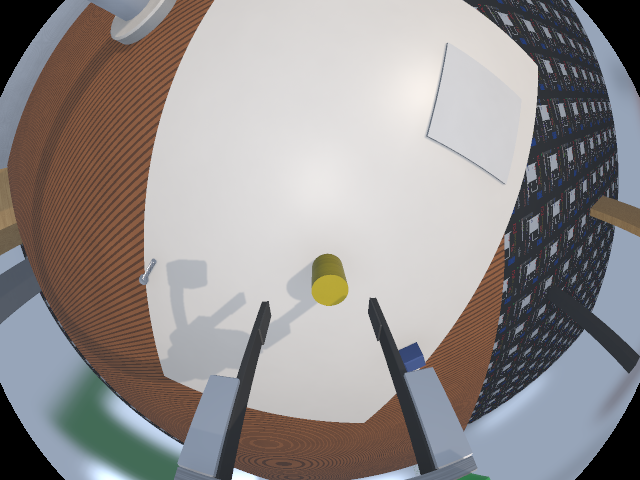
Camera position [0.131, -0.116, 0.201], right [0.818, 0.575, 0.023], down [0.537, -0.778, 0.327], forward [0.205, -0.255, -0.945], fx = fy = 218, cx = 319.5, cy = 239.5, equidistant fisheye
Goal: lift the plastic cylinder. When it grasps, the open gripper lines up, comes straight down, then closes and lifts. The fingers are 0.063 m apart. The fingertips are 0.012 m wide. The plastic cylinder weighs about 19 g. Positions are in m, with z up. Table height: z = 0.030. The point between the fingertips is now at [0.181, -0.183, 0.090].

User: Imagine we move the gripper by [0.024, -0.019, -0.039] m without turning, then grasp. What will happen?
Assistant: The fingers miss it, and close on air.

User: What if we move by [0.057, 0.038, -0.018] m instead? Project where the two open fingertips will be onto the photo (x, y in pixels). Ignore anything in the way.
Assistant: [370, 294] and [444, 286]

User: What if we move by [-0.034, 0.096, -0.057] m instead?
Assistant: [312, 150] and [392, 151]

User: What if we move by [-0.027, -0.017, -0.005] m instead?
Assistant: [226, 299] and [318, 300]

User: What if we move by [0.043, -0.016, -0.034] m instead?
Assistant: [312, 319] and [384, 315]

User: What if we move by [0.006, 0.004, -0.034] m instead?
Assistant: [286, 283] and [367, 280]

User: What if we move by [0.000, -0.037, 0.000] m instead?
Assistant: [247, 339] and [333, 340]
